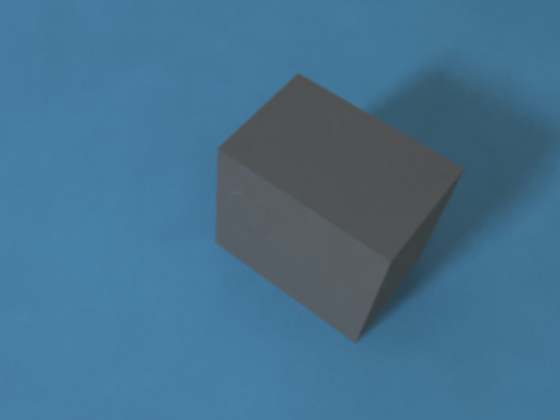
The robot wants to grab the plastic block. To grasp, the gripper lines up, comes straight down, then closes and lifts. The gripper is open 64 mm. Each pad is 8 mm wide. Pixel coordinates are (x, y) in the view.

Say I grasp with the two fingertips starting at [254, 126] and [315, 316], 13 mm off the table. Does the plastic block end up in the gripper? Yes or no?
No
